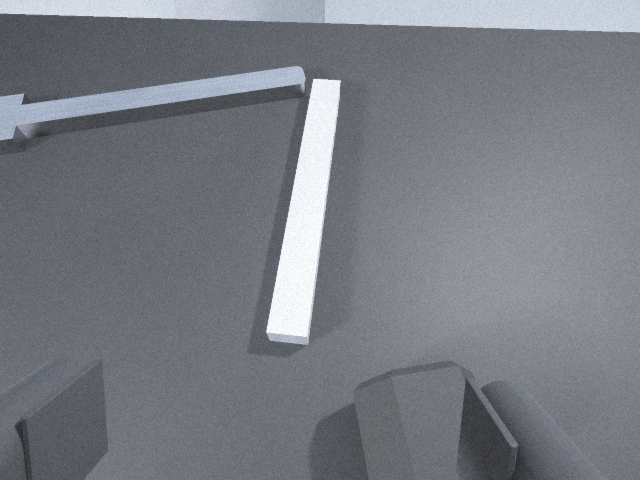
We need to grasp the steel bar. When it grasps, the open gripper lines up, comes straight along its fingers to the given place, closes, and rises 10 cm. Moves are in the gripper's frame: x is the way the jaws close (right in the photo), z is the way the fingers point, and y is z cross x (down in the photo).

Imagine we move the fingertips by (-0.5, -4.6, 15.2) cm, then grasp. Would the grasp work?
Yes.

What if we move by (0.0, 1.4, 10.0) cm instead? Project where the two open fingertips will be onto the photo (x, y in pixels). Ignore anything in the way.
(227, 310) and (390, 318)

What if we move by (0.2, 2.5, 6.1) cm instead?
(206, 371) and (409, 381)

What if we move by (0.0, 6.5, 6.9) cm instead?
(208, 448) and (393, 458)
